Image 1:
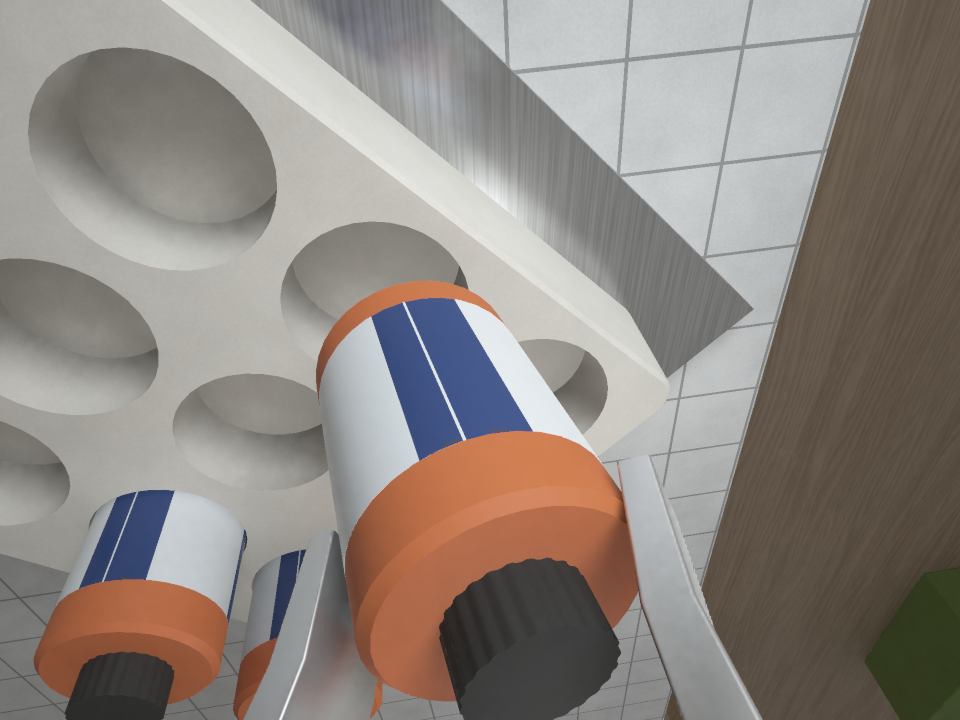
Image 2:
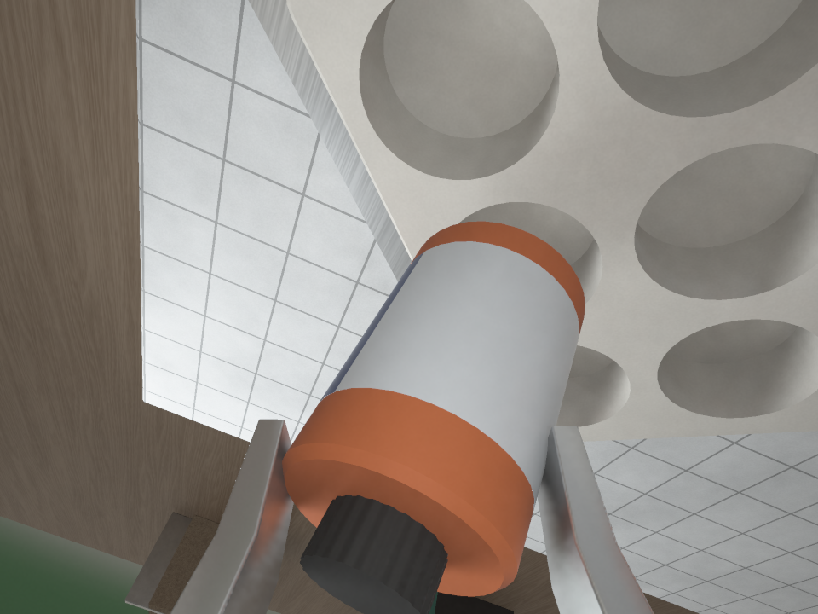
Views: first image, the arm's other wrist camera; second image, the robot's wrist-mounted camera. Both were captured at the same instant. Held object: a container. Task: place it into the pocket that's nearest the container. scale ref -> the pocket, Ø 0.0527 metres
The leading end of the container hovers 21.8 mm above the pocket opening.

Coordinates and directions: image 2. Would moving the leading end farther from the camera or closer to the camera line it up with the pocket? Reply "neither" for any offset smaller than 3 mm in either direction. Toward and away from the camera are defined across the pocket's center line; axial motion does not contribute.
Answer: Farther
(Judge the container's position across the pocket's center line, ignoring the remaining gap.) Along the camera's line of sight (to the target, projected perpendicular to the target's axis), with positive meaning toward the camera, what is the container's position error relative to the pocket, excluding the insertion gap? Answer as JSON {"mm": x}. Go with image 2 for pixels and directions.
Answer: {"mm": 8.7}
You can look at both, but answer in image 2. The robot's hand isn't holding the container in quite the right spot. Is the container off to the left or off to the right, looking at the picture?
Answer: It's off to the left.
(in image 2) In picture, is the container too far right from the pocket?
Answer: No
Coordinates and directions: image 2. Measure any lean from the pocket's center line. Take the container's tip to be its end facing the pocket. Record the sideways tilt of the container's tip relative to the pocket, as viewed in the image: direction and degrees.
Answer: Right, 11°
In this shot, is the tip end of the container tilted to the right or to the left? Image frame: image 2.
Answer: It's tilted to the right.
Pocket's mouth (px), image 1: [377, 307]
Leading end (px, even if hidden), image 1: [415, 366]
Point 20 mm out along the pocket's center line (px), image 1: [377, 350]
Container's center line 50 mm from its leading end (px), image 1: [469, 501]
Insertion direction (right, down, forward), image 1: [-0.13, -0.62, 0.78]
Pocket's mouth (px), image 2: [518, 270]
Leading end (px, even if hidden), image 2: [495, 292]
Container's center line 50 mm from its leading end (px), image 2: [434, 428]
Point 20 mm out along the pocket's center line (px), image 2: [514, 311]
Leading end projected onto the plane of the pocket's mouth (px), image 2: [501, 247]
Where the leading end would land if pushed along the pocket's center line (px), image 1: [411, 319]
